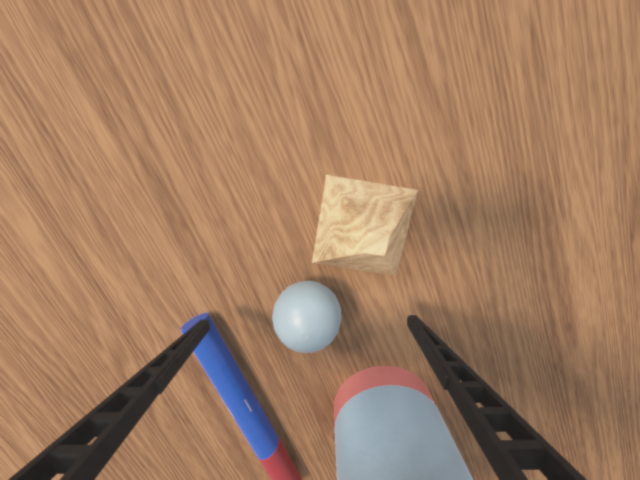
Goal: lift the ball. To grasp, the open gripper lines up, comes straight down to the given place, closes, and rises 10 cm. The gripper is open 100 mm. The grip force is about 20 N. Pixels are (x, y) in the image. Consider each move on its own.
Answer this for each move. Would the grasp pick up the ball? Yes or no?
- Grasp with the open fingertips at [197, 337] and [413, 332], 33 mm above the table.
No
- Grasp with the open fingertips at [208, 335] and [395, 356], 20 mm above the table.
No
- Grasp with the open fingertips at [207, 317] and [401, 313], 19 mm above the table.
Yes
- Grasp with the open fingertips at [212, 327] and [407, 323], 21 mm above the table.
Yes
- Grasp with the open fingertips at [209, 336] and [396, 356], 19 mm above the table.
No
